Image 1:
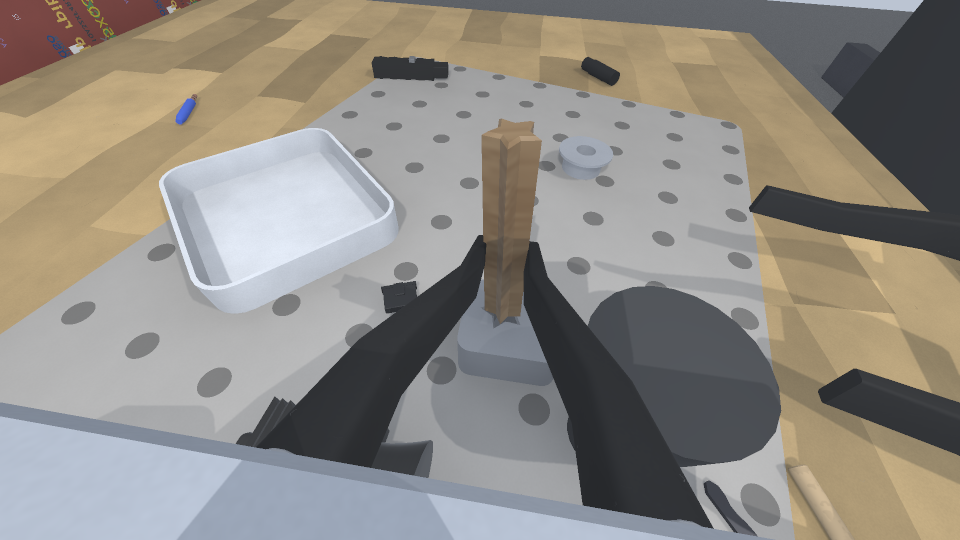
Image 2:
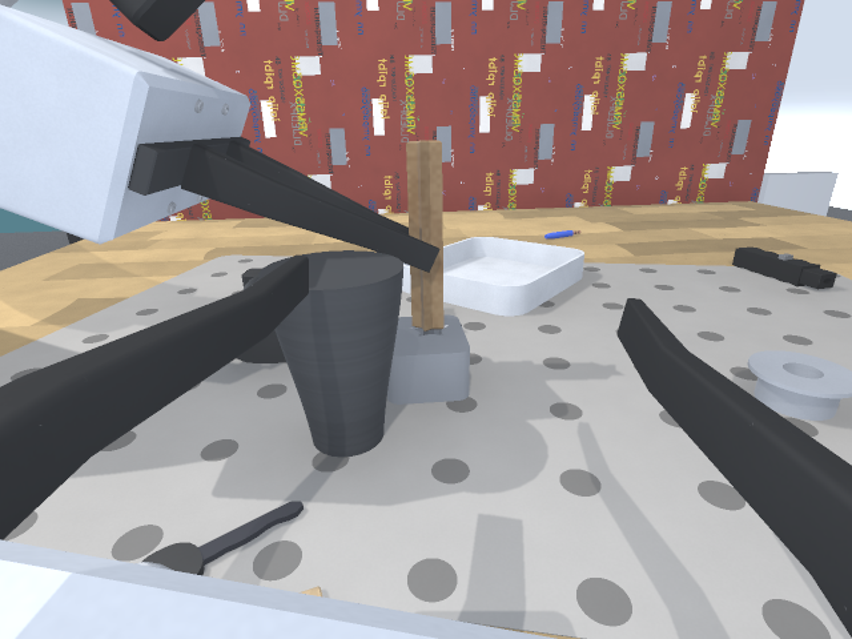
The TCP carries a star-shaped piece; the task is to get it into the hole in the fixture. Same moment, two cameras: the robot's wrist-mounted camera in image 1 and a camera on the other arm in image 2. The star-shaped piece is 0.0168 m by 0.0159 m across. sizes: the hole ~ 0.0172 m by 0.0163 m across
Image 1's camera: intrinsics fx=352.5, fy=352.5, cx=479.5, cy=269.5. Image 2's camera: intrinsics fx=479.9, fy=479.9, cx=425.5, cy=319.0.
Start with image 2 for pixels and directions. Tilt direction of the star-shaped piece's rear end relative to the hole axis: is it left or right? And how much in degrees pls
0°
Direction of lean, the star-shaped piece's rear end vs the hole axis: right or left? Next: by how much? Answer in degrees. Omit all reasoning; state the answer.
0°
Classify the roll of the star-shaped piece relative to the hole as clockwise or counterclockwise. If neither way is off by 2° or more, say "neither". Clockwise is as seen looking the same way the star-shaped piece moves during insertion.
counterclockwise
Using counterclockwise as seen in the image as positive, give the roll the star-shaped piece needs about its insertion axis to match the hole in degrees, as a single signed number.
-14
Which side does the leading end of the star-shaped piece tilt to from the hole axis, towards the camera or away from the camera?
towards
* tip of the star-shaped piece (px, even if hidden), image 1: (503, 309)
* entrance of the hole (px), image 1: (503, 310)
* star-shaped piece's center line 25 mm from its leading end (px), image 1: (505, 275)
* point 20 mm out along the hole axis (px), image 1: (506, 285)
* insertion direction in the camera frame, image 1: [-0.03, 0.64, 0.77]
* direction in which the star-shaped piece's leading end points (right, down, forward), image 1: [0.02, 0.64, 0.76]
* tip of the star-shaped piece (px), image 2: (429, 327)
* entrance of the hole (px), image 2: (429, 329)
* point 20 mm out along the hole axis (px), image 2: (428, 292)
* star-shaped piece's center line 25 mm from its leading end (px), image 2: (428, 279)
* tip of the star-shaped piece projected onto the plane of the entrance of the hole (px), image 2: (429, 329)
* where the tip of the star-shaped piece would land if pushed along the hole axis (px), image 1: (503, 310)
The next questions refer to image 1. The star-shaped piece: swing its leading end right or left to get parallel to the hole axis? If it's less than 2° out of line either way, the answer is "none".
left
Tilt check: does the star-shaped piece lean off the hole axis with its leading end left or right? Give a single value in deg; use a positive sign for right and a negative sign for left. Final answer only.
3
